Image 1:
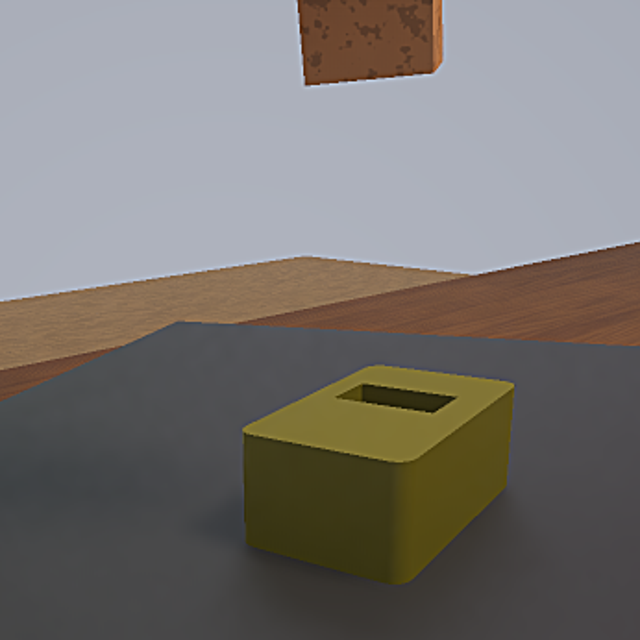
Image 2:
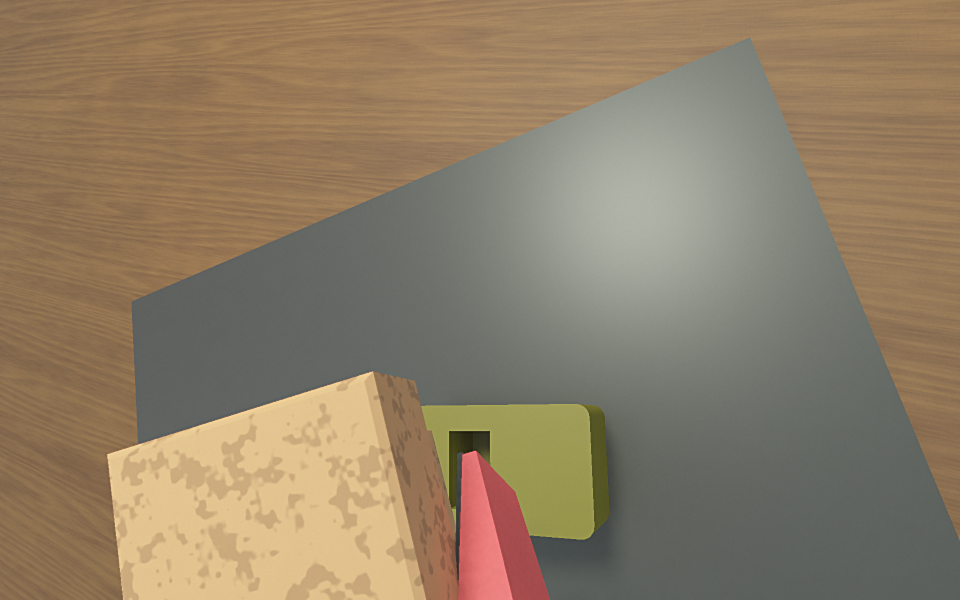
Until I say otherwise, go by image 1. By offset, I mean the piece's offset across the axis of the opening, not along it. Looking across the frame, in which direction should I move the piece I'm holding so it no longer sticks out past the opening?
To the right.
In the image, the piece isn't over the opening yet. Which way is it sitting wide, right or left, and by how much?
Left, 7 mm
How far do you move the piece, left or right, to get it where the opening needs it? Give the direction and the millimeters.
7 mm right
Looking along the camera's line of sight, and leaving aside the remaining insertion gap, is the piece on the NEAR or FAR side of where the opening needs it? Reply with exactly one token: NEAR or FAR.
NEAR
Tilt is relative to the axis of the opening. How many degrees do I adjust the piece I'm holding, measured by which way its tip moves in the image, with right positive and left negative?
-4°
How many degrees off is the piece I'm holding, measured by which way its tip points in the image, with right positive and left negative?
4°
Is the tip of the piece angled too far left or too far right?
Too far right
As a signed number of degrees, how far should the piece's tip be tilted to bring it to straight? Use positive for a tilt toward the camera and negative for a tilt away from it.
+11°
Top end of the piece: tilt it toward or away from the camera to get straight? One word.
away
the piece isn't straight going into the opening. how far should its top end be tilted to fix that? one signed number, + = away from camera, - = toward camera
+11°
